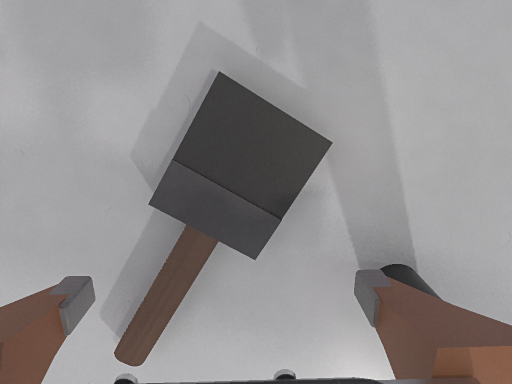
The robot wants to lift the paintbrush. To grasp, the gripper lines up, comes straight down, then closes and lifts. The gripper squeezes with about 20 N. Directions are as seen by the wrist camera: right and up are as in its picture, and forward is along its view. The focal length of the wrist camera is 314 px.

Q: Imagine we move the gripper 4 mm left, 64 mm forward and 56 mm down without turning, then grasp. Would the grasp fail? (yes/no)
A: yes
